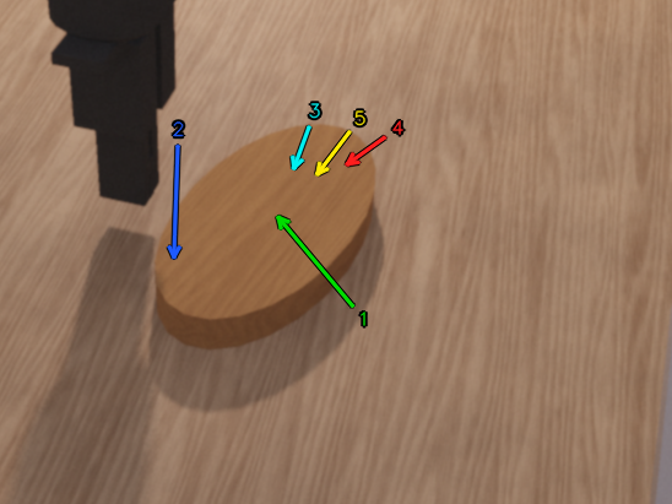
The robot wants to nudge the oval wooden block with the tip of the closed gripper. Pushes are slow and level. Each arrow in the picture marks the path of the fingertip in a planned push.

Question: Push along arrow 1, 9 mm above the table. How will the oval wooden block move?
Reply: It slides, and turns counterclockwise by about 15° (seen from above).
